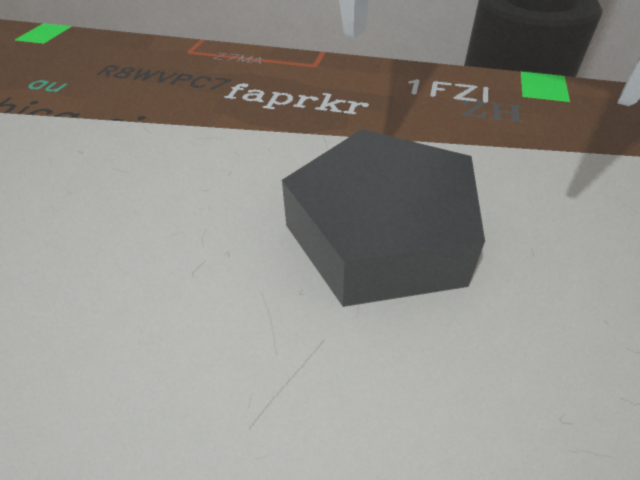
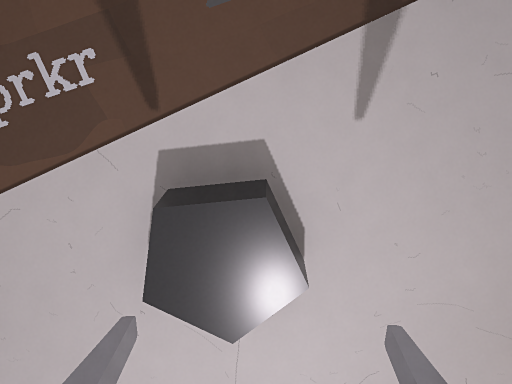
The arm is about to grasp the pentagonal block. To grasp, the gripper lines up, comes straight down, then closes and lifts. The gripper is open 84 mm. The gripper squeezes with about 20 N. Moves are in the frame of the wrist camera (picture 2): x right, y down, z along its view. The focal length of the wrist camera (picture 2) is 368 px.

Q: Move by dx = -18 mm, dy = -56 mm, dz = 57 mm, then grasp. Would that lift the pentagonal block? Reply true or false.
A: false
